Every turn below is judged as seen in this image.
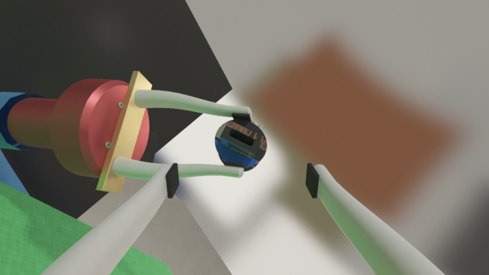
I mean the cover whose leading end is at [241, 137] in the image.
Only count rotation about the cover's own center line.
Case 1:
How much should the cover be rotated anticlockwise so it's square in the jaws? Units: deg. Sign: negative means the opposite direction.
19

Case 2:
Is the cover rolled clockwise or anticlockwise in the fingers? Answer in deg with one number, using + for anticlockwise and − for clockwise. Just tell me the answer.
-19
